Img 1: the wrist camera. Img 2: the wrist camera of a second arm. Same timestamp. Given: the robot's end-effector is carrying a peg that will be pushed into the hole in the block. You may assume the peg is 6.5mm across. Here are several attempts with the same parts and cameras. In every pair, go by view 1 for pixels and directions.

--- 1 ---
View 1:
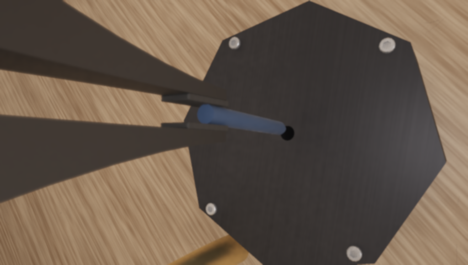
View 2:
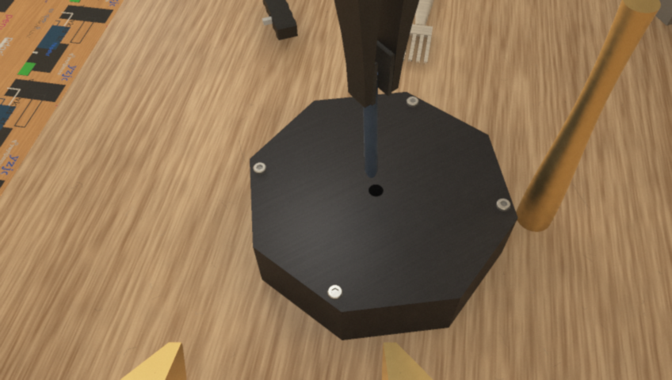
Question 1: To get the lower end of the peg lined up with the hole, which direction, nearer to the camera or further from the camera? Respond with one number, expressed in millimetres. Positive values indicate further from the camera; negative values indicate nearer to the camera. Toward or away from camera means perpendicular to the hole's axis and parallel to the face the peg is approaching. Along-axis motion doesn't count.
2.1
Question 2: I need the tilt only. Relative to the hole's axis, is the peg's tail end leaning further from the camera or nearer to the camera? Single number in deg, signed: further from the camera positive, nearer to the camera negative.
-2
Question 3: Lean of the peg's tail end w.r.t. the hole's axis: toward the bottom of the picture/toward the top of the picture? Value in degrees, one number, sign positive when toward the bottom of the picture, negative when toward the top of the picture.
-2
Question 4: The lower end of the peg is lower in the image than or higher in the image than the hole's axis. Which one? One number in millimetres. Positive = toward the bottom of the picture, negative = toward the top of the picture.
-1.9
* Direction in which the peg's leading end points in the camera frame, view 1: [0.48, 0.06, 0.87]

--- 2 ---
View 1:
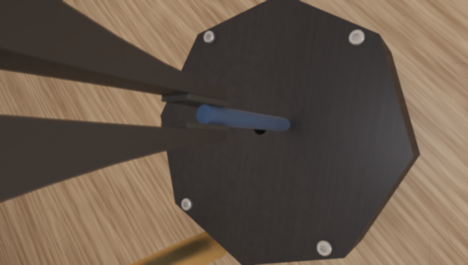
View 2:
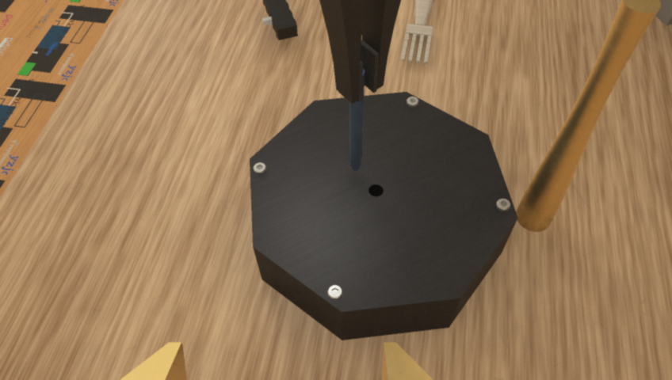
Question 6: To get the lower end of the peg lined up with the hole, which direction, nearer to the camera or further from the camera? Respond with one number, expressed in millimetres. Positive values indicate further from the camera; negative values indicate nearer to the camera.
15.9
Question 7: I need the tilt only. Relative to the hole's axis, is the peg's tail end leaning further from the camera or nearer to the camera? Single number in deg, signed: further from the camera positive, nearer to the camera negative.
0
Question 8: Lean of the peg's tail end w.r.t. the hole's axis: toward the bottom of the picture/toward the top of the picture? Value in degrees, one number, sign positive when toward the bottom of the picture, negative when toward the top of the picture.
0
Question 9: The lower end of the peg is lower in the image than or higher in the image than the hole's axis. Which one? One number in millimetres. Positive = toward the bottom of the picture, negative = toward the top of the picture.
-2.6
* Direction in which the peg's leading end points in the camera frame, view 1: [0.52, 0.03, 0.85]

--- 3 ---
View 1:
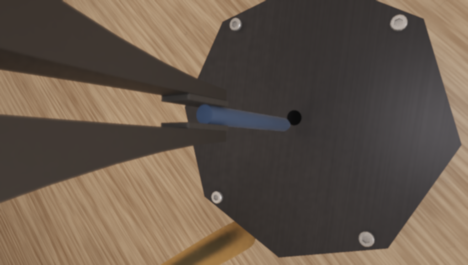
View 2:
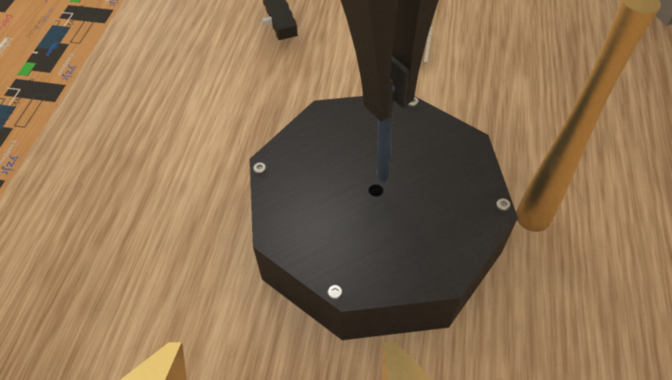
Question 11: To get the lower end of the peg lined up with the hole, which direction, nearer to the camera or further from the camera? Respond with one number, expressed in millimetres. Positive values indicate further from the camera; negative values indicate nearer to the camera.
-0.9
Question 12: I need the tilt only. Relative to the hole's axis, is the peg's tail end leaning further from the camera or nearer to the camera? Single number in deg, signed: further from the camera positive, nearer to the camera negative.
1
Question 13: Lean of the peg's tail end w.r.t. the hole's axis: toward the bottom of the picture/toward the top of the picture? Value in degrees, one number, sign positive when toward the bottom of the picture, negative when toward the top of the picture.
-3
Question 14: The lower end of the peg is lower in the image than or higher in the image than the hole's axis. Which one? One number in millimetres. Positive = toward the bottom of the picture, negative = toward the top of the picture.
3.6
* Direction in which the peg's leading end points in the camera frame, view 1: [0.52, 0.03, 0.85]

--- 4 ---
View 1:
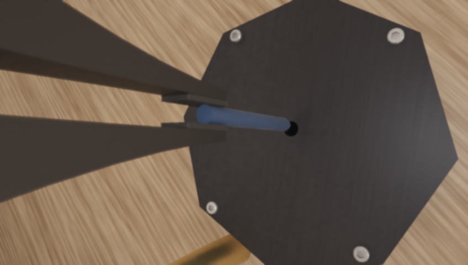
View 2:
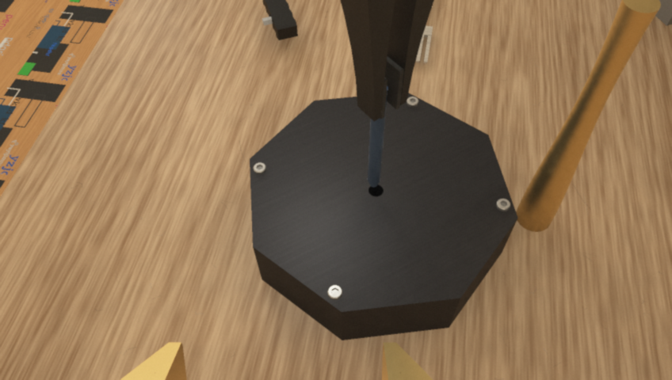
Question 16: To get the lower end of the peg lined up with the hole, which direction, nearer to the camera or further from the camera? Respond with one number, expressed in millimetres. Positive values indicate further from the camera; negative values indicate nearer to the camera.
0.2
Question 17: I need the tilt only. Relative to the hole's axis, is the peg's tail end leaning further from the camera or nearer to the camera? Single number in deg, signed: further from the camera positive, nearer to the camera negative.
0
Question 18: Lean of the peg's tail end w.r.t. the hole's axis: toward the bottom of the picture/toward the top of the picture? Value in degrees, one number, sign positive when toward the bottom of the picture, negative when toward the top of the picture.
0
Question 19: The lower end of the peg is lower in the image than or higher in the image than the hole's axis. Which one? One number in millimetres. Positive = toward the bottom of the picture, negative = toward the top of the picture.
-1.6
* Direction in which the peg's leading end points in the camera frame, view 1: [0.52, 0.03, 0.85]
